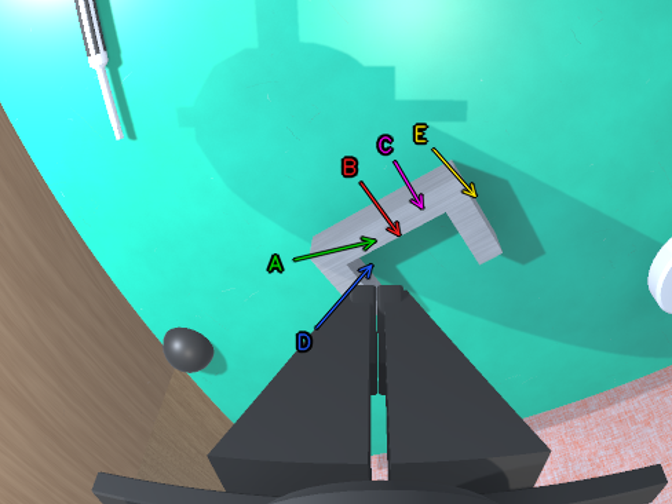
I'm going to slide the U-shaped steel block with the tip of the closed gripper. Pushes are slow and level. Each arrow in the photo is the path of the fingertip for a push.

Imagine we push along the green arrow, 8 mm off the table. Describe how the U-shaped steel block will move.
It slides along with almost no turn.
